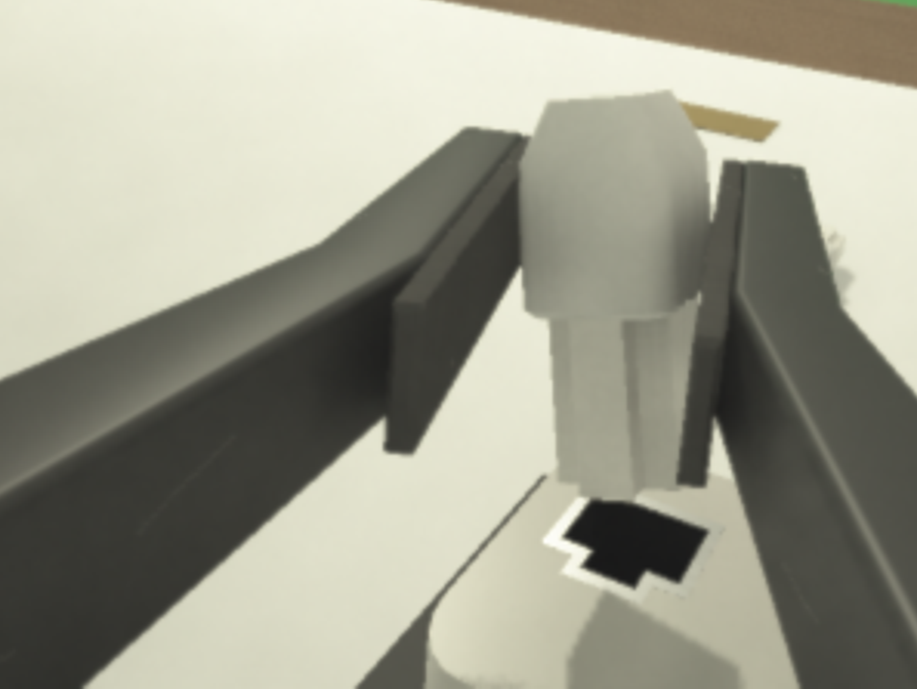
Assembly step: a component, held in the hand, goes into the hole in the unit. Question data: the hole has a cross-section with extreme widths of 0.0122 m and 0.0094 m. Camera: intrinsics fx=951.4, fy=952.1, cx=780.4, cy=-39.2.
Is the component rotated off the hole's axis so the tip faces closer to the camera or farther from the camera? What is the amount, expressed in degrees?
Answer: closer, 15°
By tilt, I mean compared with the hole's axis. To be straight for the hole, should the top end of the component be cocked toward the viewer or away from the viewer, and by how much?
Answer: Toward the viewer, 15°
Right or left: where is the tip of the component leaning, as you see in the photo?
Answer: right
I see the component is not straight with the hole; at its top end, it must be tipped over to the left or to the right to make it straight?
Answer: It must be tipped to the right.
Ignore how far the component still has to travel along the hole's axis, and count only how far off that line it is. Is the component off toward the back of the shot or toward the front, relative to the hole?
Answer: Toward the front
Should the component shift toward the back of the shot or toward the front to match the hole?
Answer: Toward the back
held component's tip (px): x=635, y=471
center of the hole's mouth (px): x=636, y=534
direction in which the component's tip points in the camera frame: [0.08, 0.99, -0.08]
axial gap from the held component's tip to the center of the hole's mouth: 9.4 mm
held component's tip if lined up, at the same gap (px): x=646, y=444
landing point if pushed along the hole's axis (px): x=624, y=564
